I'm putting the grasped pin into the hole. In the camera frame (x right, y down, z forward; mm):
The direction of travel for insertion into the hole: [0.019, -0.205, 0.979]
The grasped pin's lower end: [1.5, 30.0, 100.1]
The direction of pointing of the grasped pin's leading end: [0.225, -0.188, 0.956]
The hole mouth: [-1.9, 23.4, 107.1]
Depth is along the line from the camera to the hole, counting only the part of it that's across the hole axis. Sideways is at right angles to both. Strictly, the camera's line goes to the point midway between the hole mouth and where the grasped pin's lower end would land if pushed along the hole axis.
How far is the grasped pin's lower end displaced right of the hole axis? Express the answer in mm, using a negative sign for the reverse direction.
3.7

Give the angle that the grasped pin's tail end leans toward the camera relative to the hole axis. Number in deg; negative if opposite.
0

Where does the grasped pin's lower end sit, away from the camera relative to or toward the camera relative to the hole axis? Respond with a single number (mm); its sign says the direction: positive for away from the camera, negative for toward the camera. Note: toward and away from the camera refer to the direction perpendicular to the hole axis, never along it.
4.8

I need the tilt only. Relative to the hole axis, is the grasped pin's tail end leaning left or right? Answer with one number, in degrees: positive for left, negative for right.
12
